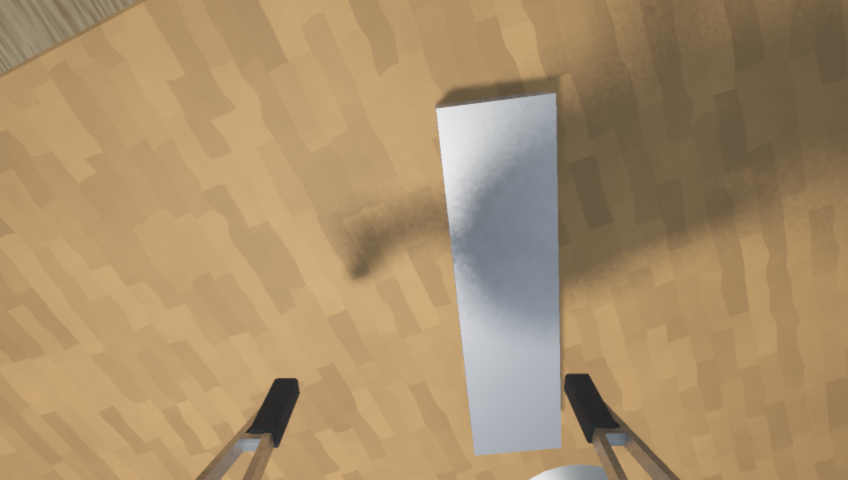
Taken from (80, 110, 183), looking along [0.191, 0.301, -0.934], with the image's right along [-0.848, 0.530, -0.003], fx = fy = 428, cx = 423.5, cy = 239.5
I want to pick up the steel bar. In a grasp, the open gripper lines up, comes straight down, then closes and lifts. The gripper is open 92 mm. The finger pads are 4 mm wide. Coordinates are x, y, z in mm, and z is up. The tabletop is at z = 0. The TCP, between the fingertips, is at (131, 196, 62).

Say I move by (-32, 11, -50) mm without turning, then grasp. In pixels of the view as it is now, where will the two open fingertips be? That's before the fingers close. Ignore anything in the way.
(402, 297) and (607, 294)

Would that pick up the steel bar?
Yes
